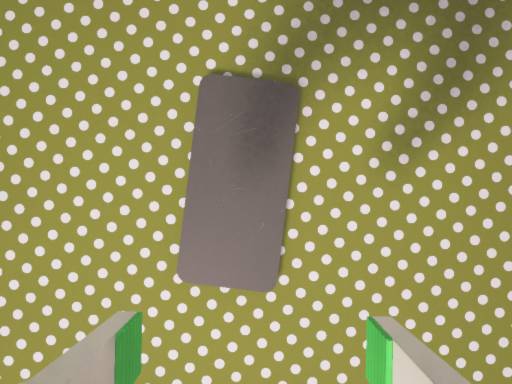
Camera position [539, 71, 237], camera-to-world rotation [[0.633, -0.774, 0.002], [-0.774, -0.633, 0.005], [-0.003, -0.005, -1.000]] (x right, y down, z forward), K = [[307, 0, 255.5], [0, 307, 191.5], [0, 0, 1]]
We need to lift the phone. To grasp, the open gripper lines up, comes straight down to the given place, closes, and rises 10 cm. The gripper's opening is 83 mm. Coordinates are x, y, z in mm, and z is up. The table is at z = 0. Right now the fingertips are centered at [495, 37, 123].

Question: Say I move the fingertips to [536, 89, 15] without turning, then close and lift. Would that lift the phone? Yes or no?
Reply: No
